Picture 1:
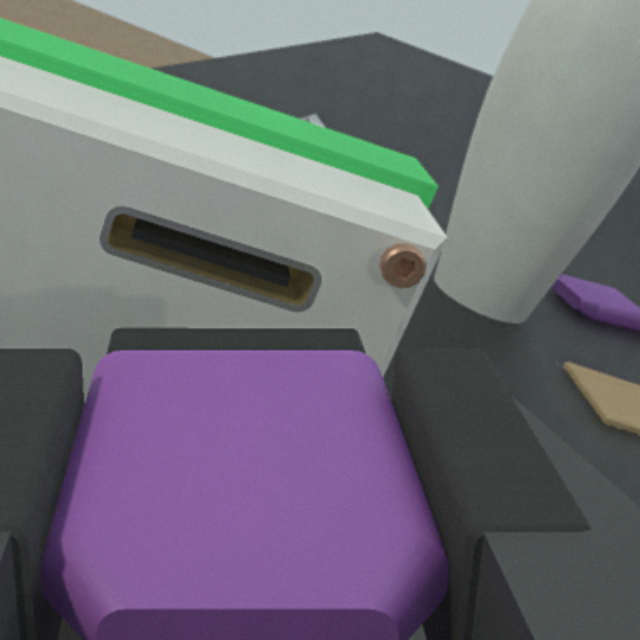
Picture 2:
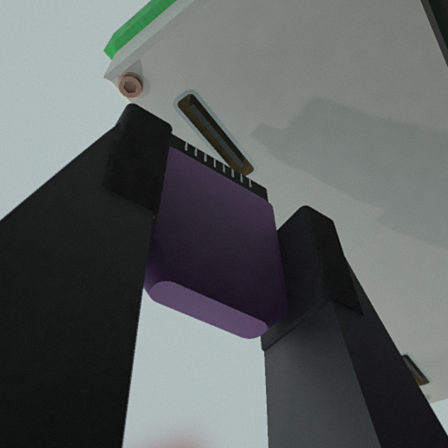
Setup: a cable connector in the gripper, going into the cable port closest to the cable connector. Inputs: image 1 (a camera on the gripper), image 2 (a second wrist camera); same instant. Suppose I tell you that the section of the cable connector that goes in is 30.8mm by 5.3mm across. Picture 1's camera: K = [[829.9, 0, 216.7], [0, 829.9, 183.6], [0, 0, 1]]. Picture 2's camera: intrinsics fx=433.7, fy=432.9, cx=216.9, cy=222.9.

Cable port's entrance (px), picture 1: (211, 260)
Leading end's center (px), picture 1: (235, 346)
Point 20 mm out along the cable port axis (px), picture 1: (210, 323)
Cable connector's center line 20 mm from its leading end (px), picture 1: (239, 442)
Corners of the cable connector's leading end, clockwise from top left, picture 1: (110, 327), (360, 327), (357, 365), (112, 365)
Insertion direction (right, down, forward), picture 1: [0.00, -0.31, 0.95]
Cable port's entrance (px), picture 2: (217, 138)
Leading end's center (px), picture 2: (213, 167)
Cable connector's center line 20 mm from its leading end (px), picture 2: (212, 220)
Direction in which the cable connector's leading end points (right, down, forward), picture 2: [0.00, -0.65, 0.76]
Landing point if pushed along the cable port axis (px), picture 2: (213, 126)
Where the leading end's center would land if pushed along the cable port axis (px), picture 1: (232, 275)
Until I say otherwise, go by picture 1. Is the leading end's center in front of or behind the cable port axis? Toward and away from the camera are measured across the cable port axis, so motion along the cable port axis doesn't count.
Behind
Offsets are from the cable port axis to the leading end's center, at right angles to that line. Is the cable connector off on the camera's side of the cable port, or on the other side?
the other side
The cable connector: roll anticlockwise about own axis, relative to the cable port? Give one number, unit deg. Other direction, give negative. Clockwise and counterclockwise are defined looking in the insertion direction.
19
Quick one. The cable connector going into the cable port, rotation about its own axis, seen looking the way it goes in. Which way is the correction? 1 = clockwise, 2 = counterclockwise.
1
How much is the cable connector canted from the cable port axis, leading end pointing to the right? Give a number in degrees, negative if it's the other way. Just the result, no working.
0
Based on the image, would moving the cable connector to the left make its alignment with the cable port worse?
No
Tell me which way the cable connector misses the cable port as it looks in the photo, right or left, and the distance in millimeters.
Right, 3.0 millimeters
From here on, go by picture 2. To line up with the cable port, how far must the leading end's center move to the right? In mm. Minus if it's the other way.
1.2
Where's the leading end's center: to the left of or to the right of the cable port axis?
Left
